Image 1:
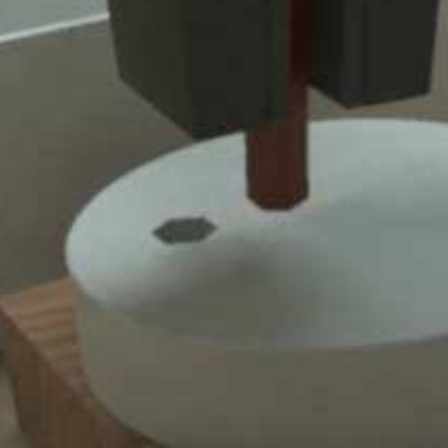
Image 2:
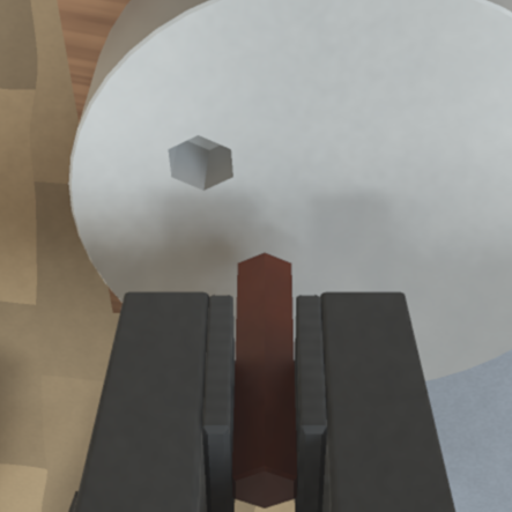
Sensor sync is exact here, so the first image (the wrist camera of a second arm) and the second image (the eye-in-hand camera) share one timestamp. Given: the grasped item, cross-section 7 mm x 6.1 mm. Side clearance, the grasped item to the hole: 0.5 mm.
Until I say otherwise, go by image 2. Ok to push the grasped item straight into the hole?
Not yet. Swing the grasped item's rear end 3° to the left, pivoting on its leading end. Twist it 3° anticlockwise, as seen from its rear end. Shift the grasped item 8.4 mm to the left and 10.1 mm toward the viewer. Then guide it straight in.
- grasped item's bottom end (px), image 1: (277, 200)
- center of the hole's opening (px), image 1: (184, 230)
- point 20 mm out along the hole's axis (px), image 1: (165, 69)
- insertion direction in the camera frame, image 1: [0.08, 0.89, 0.45]
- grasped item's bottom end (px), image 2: (264, 271)
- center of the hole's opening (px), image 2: (201, 163)
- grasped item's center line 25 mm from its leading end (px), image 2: (264, 470)
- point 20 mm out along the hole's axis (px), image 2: (181, 297)
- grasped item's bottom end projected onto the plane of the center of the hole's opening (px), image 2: (267, 235)
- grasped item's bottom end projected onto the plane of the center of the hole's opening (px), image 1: (281, 246)
